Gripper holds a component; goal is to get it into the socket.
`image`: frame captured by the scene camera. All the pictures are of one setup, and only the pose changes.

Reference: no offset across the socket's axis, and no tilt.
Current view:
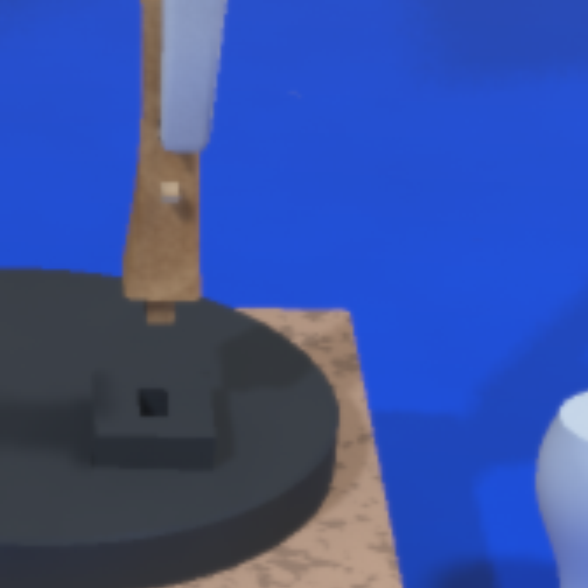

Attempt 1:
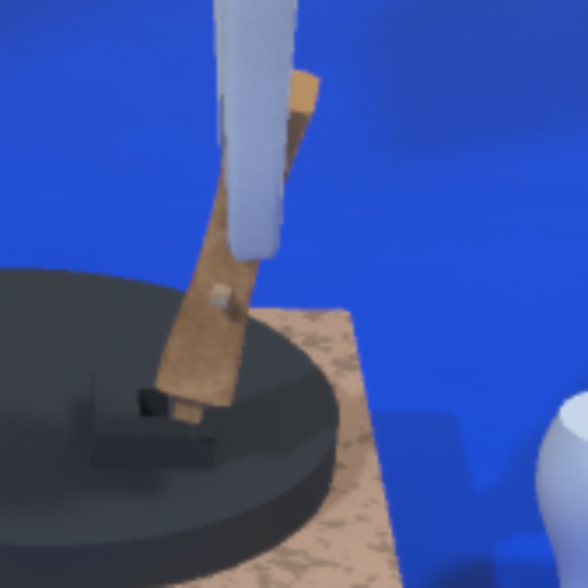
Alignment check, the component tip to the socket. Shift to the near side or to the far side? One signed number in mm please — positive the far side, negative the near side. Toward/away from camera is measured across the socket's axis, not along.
13
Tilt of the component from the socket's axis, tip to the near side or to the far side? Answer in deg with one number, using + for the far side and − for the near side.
0.2
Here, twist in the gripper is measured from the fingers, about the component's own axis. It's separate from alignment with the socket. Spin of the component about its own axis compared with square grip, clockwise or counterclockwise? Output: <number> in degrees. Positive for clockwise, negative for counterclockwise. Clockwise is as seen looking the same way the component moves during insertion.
7.6
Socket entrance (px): x=153, y=402

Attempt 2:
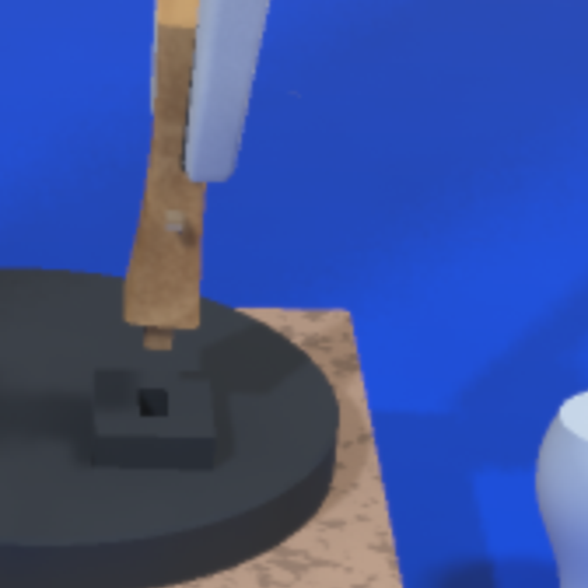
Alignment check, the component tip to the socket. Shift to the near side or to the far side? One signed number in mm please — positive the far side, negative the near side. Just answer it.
-4
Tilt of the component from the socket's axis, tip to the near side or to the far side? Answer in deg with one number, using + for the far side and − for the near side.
-0.6
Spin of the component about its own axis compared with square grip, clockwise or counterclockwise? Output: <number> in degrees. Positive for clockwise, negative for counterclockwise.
12.4
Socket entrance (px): x=153, y=402

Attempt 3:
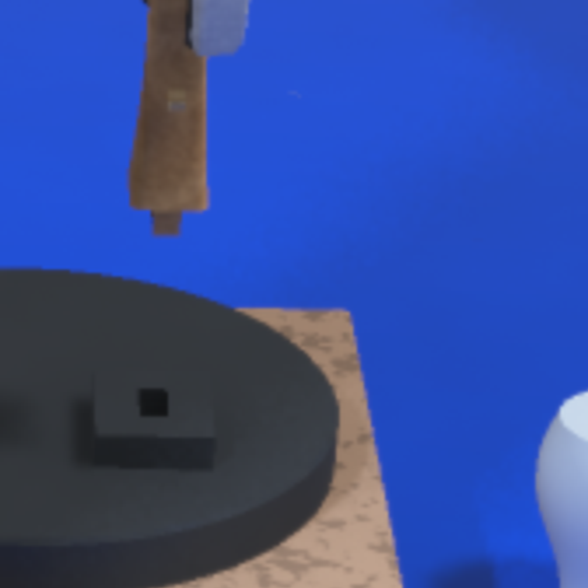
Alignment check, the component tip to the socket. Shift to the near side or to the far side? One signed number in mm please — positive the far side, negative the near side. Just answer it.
0
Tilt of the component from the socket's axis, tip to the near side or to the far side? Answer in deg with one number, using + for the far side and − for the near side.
-0.2
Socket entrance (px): x=153, y=402

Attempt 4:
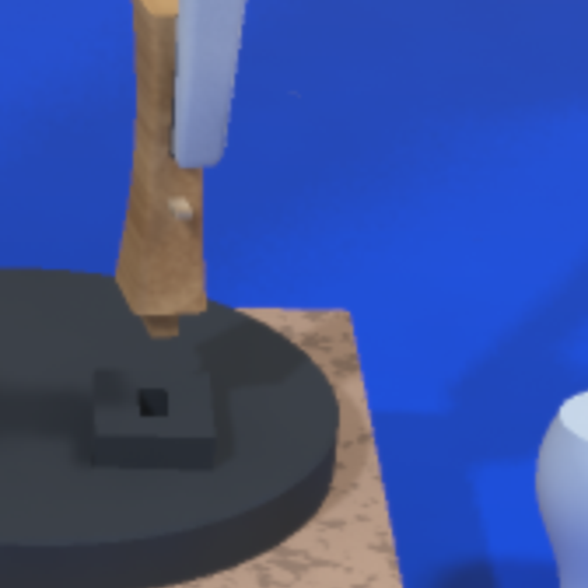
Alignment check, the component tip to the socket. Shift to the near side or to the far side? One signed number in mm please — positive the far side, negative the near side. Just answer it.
-5
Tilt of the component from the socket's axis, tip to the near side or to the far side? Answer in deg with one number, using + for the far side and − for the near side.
0.0
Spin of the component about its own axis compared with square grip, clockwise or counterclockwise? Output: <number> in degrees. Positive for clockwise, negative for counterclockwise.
0.0
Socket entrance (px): x=153, y=402

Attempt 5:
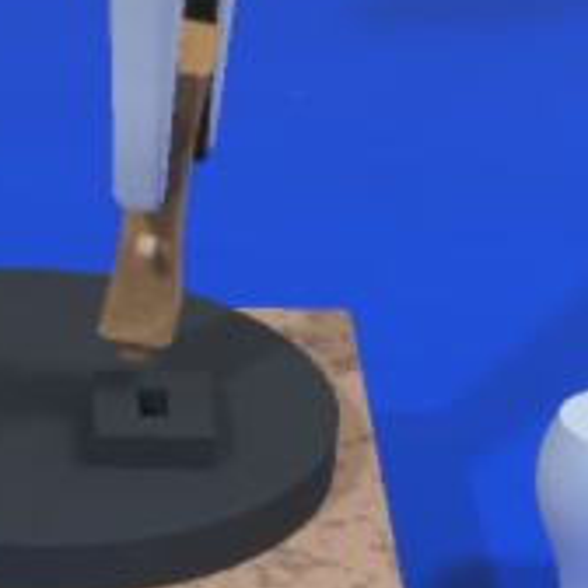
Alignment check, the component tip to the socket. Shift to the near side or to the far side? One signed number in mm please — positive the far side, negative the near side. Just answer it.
-12
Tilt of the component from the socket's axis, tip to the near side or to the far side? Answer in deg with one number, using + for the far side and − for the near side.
7.6
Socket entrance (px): x=153, y=402
